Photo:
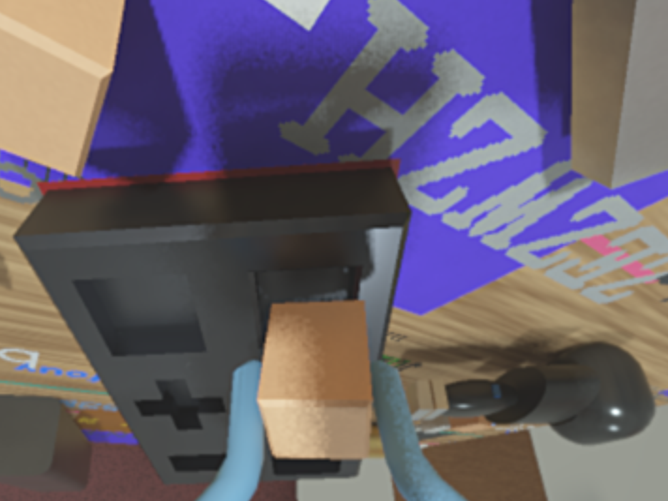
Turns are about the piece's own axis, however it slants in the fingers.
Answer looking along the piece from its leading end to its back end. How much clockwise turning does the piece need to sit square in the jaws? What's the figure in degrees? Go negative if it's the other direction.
-8
